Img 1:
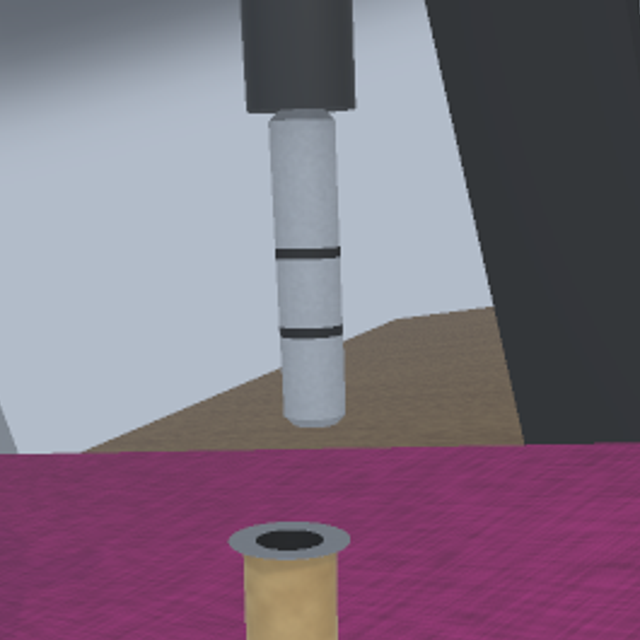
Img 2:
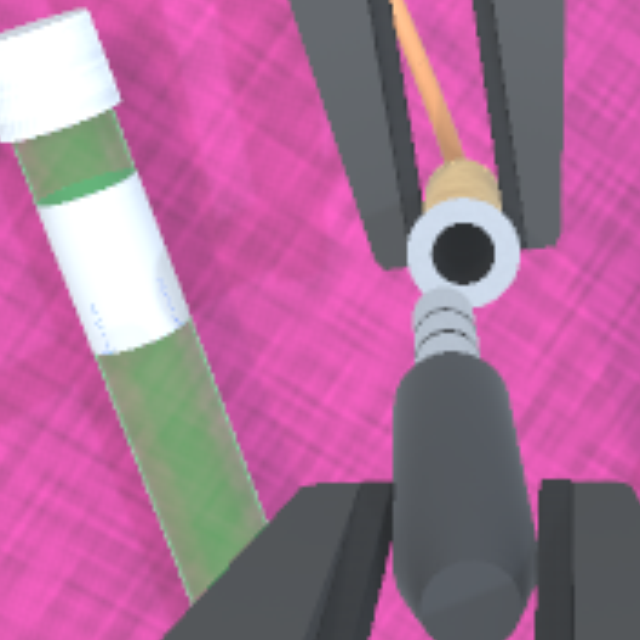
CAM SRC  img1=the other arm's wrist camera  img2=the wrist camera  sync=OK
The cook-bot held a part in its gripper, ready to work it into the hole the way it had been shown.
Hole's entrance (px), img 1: (289, 540)
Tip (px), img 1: (315, 423)
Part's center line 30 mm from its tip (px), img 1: (301, 110)
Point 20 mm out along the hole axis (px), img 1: (285, 345)
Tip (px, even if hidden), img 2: (443, 313)
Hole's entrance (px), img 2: (463, 253)
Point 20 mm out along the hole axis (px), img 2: (464, 299)
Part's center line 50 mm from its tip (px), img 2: (460, 492)
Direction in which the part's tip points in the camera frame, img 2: [-0.09, -0.23, 0.97]
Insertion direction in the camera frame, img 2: [-0.05, -0.22, 0.98]
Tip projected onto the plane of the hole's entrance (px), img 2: (444, 286)
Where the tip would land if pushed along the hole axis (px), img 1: (317, 530)
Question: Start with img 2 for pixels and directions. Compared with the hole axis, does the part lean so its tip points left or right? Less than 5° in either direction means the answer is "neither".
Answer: neither
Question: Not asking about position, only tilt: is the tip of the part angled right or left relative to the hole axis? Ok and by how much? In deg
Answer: Left, 2°
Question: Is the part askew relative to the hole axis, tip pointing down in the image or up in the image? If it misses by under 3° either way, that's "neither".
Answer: neither
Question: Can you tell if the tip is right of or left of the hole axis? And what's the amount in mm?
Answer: Left, 2 mm
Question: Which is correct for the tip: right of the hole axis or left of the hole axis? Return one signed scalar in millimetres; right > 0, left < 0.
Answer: -2
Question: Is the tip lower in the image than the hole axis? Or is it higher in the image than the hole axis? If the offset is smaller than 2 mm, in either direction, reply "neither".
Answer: Lower
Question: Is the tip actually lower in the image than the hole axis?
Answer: Yes
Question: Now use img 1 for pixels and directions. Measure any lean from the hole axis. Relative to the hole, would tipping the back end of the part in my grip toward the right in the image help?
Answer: Yes
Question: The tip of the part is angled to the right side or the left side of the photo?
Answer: It is angled to the right side.
